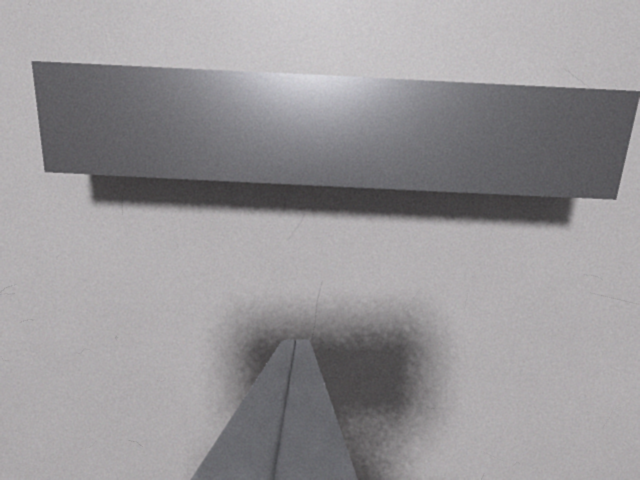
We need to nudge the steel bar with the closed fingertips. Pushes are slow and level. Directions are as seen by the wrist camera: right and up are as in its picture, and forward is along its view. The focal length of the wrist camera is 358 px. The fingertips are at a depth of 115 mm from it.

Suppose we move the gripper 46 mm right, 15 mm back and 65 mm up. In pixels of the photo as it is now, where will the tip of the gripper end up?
[456, 128]

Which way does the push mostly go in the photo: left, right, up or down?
up

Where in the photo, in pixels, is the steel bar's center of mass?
[333, 135]

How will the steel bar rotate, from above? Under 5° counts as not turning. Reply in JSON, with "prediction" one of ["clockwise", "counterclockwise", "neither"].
{"prediction": "counterclockwise"}
